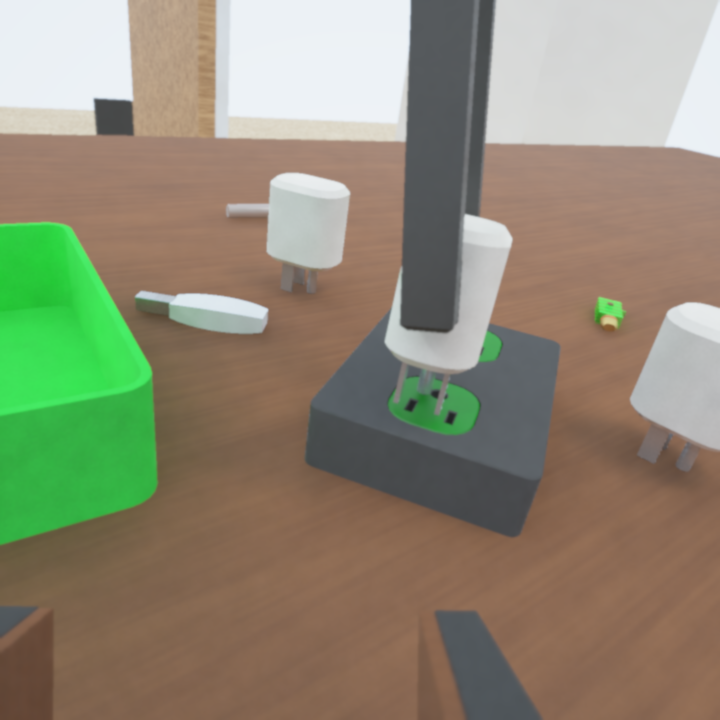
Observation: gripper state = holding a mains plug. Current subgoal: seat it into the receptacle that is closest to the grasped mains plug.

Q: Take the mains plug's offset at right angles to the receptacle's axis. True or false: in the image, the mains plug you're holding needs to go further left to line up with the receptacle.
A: False

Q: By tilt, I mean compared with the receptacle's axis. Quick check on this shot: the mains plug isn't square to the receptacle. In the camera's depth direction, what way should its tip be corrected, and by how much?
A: Away from the camera, 7.6°

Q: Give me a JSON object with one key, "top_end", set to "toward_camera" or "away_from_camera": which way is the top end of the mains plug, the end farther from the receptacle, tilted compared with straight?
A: {"top_end": "away_from_camera"}

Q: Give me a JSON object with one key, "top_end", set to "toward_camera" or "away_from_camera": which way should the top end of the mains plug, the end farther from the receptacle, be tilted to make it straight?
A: {"top_end": "toward_camera"}

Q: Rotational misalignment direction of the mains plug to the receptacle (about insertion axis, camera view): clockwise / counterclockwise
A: counterclockwise

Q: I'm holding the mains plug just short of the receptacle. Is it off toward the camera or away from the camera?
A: It's off toward the camera.

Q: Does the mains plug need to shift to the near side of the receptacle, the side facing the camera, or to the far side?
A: far
